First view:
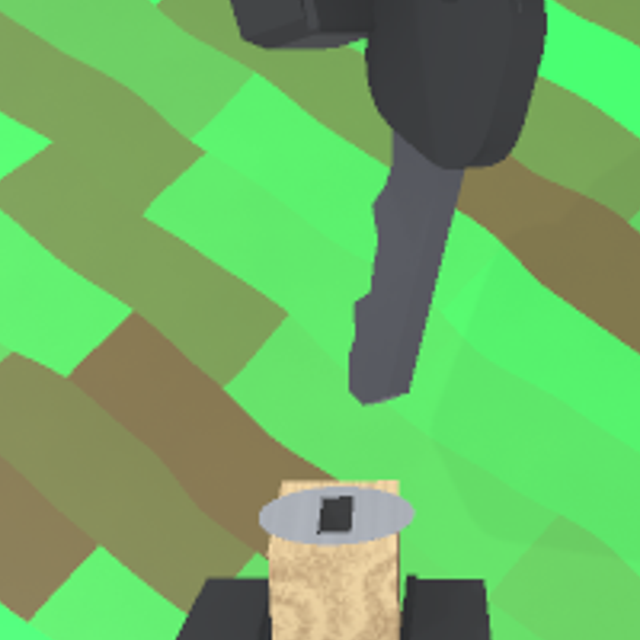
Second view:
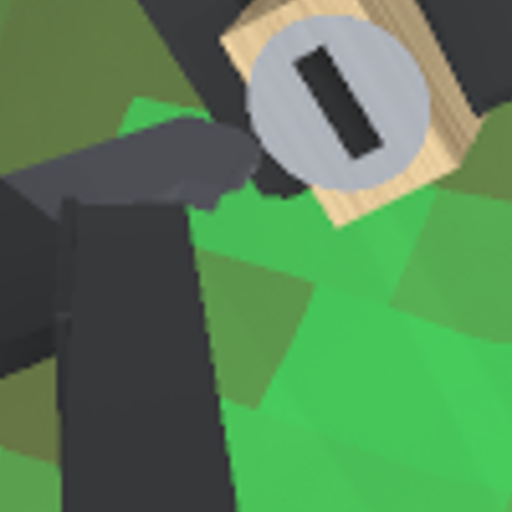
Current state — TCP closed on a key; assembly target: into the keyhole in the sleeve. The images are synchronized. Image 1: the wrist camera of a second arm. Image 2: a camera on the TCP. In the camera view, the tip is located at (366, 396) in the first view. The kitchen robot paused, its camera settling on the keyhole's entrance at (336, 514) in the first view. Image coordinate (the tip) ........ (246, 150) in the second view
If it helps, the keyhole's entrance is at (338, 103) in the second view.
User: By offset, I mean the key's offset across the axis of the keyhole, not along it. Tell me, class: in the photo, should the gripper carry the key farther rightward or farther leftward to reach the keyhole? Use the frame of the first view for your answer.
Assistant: It should carry it farther leftward.

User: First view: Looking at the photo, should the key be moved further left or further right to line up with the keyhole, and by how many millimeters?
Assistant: Further left, 3.0 mm

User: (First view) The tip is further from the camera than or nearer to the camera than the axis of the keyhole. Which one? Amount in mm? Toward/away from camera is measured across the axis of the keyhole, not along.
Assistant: Nearer, 2.5 mm

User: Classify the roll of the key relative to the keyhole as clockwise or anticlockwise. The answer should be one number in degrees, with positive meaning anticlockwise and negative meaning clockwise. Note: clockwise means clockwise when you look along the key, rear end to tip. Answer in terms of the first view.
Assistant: 34

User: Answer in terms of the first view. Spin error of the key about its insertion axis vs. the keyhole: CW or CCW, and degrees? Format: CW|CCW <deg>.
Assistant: CCW 34

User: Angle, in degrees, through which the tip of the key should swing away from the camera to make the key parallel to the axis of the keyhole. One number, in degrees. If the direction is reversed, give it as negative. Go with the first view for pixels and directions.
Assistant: -16
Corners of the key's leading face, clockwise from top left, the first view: (348, 390), (370, 386), (384, 402), (363, 406)
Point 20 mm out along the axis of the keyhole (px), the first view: (329, 305)
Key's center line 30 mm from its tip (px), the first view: (439, 89)
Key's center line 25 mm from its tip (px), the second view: (34, 227)
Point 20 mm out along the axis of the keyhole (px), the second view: (271, 199)
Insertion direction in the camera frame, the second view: [0.29, -0.40, 0.87]
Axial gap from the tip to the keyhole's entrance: 12.2 mm
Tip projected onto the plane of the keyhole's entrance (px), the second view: (288, 94)
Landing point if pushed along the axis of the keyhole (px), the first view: (369, 524)

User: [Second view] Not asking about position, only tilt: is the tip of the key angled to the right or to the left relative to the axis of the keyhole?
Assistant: Right

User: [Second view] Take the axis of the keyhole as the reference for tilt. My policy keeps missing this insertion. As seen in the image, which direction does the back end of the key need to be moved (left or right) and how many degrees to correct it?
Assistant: Right, 19 degrees
